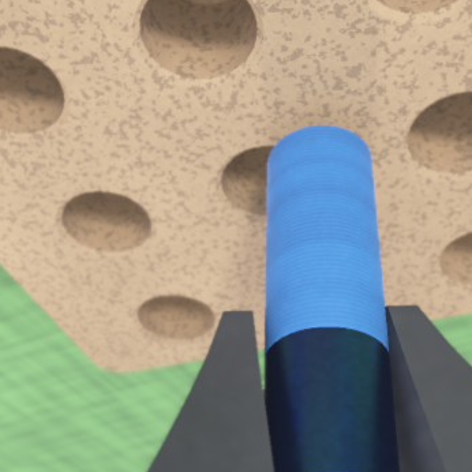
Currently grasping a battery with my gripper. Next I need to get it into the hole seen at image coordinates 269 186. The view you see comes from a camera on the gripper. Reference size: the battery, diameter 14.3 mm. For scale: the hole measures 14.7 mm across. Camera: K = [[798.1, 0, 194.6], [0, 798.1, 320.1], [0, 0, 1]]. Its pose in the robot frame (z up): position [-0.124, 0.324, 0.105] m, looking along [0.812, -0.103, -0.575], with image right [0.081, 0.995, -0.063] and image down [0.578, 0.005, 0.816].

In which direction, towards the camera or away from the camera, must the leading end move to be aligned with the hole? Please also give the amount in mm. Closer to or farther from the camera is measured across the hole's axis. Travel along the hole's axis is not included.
7 mm away
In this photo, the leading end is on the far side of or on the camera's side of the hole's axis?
Camera's side
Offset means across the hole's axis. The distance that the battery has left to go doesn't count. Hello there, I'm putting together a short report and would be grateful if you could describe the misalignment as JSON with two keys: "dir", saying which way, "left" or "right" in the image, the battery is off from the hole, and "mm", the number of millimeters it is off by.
{"dir": "right", "mm": 7}
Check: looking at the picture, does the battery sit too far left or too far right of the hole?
Too far right
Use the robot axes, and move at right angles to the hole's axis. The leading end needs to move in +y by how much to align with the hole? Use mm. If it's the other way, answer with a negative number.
-7
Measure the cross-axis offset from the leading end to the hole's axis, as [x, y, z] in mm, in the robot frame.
[7.6, -6.9, 0.0]
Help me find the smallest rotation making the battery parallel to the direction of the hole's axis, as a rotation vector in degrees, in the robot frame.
[0, 0, 0]
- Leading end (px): (319, 163)
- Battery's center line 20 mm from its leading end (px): (323, 276)
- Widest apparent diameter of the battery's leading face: 104 px
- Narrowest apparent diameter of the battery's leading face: 75 px
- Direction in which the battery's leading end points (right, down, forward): [0.06, -0.82, 0.57]
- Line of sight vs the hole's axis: 45 deg
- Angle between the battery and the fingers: 5 deg
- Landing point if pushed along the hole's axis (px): (318, 146)
